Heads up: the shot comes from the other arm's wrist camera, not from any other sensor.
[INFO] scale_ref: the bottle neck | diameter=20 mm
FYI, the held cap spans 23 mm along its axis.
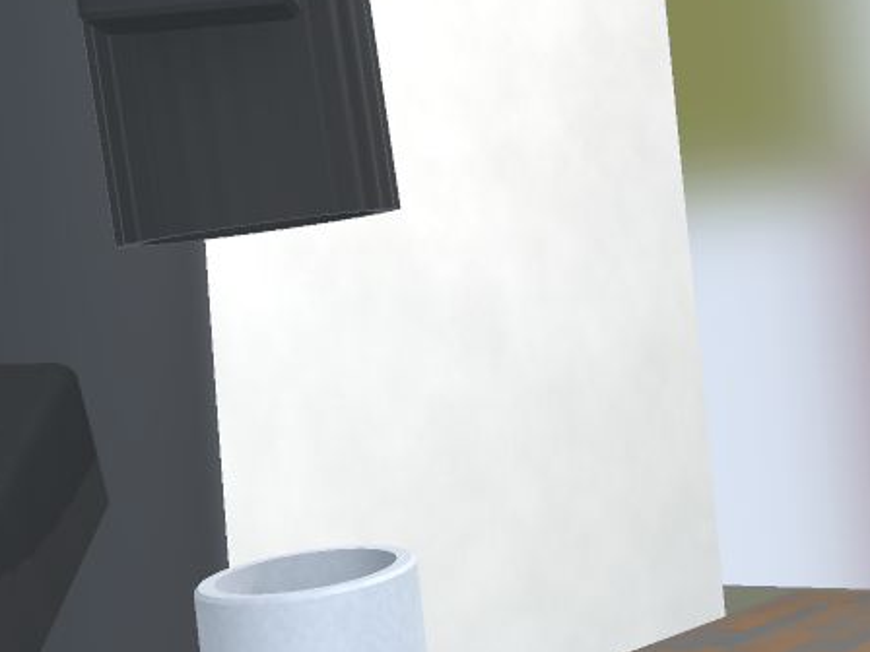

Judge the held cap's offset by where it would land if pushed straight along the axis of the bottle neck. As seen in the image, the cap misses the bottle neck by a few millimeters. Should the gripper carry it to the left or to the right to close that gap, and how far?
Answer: To the right, 0.6 mm

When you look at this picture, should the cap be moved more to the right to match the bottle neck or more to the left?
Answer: right

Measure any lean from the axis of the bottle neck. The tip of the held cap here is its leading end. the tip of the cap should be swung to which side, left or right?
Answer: left

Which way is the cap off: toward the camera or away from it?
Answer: Toward the camera, 3.9 mm.
